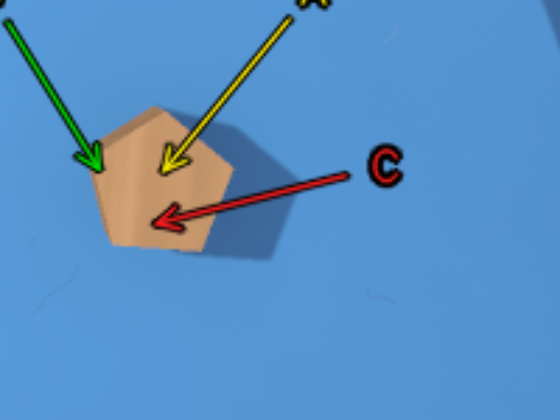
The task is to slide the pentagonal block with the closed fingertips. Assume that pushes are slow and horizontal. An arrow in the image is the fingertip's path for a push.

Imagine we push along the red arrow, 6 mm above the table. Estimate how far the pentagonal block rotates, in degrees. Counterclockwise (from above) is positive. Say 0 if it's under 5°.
-24
